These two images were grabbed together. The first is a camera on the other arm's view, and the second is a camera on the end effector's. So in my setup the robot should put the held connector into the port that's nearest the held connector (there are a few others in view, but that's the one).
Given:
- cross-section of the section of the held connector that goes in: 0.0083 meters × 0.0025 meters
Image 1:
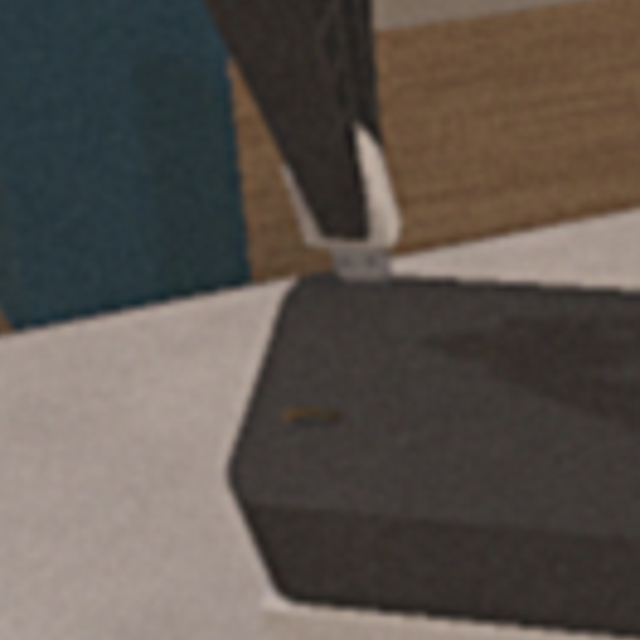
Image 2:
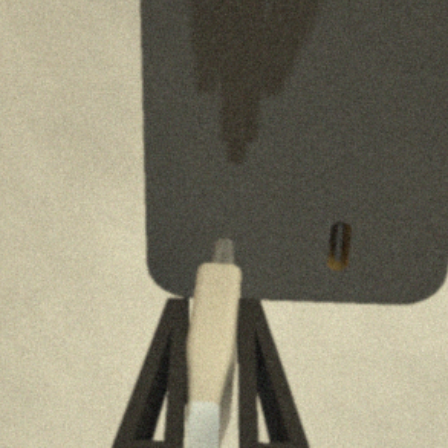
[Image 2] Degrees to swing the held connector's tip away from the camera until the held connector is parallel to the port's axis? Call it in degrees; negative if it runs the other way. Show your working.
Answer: Tip at [224, 261]
20 mm back along its center line: [208, 383]
If it were straight, that would be at [218, 376]
The difference has a component of 7.2 px away from the camera
At about 6.68 px/mm, that's 7.2 / 6.68 = 1.1 mm
Its back end leans asin(1.1 / 20) = 3° that way, so its tip points towards the camera
Final answer: 3
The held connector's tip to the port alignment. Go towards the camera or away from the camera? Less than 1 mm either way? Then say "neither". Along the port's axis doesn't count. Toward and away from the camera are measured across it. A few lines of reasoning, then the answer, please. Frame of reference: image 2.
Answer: Image 2: tip at [224, 261], port at [339, 246]
Image 1: tip at [366, 272], port at [312, 415]
Let g be the gap along the axis, d the offset away from image 2's camera, and s the offset to the right in image 2
s ≈ -15.7 mm
In image 2 it looks 0.4 mm out along the axis: 0.61 g + 0.79 d + 0.07 s = 0.4
In image 1 it looks 13.9 mm across the axis (right is positive): -0.91 d - 0.41 s = 13.9
Solving: g = 13.1 mm, d = -8.2 mm
Final answer: Away
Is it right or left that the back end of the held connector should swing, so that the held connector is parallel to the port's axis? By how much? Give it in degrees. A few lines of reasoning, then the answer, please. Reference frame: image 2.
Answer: Tip at [224, 261]
20 mm back along its center line: [208, 383]
If it were straight, that would be at [218, 376]
The difference has a component of 10.7 px left
At about 9.0 px/mm, that's 10.7 / 9.0 = 1.2 mm
Its back end leans asin(1.2 / 20) = 3° that way, so its tip points right
Final answer: 3° right
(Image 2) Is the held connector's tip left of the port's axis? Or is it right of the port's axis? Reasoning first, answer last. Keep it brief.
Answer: Tip at [224, 261], port at [339, 246]
Gap along the axis ≈ 12.8 mm
Pushed straight in, it lands at [226, 203]
Its miss has a component of 110.8 px left
Scale that way ≈ 7.04 px/mm
Offset = 110.8 / 7.04 = 15.7 mm
Final answer: Left
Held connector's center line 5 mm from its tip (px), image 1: [357, 246]
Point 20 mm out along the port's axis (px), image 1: [280, 324]
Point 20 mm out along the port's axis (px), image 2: [351, 345]
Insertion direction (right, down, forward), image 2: [0.03, -0.47, 0.88]
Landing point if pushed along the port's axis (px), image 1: [381, 332]
